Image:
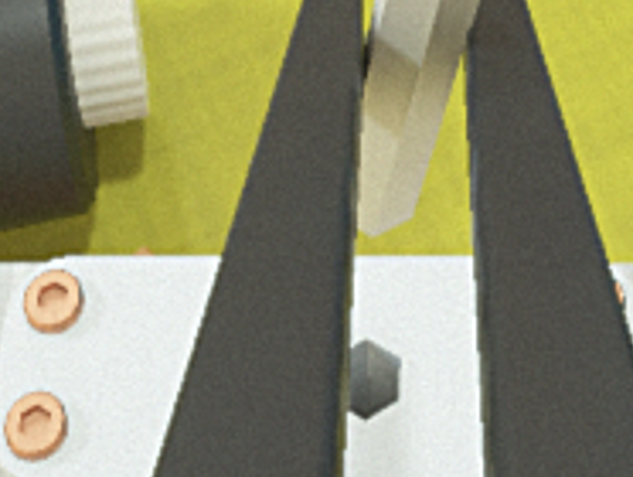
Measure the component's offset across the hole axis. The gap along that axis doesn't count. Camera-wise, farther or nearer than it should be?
Farther
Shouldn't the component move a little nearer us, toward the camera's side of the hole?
Yes
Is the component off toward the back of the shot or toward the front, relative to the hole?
Toward the back
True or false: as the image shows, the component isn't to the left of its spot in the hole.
True
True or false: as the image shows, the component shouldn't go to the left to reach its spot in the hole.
False
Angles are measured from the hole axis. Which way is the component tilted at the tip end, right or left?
Left
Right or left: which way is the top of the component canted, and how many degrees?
Right, 8 degrees
